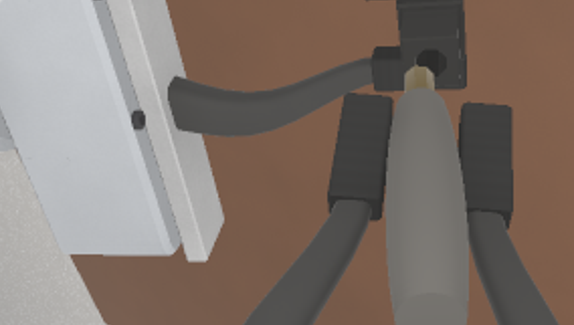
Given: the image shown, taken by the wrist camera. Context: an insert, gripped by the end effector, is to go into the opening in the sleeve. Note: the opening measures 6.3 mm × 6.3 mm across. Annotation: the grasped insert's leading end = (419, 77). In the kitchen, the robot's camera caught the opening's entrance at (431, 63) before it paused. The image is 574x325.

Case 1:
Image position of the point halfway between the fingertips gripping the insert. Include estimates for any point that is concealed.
(426, 111)
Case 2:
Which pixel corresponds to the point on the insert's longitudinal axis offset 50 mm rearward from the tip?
(427, 242)
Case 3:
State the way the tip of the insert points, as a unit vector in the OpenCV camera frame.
[0.03, -0.52, 0.85]
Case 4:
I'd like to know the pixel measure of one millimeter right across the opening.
4.9
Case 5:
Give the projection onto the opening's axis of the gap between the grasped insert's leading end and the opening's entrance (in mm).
6 mm
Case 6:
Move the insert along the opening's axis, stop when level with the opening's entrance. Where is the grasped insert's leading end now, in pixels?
(419, 63)
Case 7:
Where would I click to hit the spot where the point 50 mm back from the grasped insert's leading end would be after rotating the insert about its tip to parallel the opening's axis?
(409, 248)
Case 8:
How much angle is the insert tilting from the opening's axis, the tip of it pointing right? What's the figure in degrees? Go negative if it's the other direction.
-2.8
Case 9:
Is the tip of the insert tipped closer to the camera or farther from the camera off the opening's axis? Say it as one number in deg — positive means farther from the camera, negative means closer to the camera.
+1.4
